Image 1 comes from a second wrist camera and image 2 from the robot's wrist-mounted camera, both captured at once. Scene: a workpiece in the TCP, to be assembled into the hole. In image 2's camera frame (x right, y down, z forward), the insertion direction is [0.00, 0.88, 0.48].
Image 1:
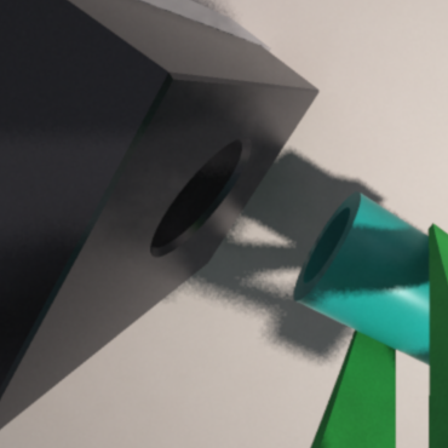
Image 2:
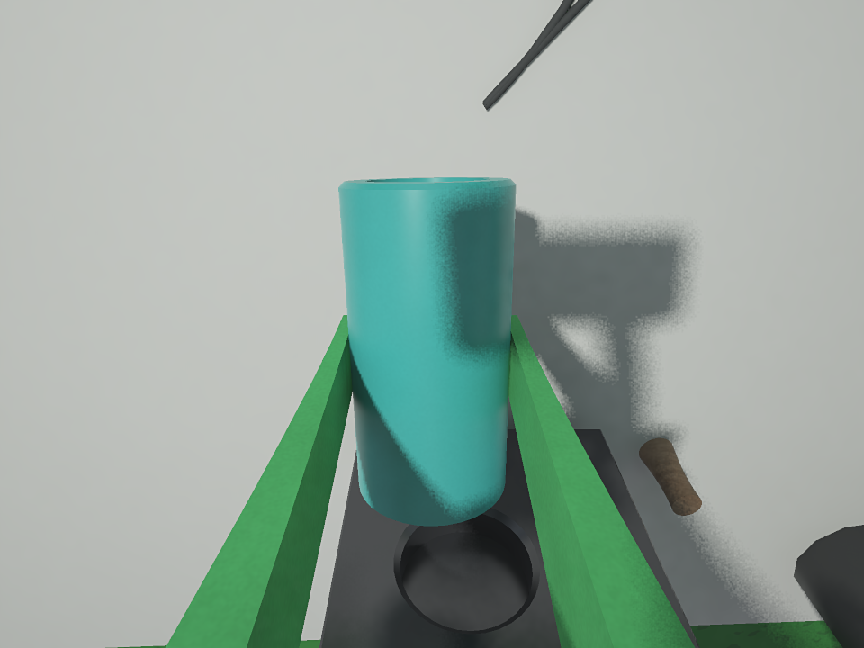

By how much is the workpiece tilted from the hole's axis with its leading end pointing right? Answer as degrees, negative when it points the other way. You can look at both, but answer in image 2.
+1.5
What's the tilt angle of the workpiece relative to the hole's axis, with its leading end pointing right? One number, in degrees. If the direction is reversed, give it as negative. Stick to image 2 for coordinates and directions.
+1.5
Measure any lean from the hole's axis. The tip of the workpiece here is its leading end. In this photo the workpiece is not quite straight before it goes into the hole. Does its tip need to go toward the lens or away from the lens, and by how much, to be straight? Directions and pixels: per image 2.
Away from the lens, 10.5°
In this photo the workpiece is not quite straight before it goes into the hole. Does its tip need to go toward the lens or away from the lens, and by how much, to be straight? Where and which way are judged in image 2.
Away from the lens, 10.5°
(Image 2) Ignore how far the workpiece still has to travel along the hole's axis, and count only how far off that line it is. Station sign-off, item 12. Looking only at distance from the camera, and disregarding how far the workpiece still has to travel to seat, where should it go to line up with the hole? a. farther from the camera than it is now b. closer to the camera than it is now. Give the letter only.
a
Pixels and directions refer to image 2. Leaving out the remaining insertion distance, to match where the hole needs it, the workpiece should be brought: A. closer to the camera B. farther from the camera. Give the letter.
B
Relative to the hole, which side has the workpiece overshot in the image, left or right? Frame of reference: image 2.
Left
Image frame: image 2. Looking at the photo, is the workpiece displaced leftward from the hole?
Yes
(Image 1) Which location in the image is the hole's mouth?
(205, 196)
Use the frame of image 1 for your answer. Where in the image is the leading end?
(326, 244)
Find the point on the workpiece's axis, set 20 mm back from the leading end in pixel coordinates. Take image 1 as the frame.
(378, 273)
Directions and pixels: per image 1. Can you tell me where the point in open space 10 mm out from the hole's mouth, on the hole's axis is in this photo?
(234, 215)
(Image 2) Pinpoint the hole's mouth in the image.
(466, 559)
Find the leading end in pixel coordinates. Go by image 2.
(432, 475)
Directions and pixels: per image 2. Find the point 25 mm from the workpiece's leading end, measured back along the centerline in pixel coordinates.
(430, 391)
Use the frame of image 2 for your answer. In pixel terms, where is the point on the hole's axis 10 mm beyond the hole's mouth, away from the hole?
(467, 538)
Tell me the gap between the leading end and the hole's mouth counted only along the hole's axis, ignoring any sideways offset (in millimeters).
38.2
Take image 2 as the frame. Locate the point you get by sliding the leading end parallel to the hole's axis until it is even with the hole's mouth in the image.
(431, 567)
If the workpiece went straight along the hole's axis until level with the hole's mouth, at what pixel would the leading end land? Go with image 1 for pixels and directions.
(218, 171)
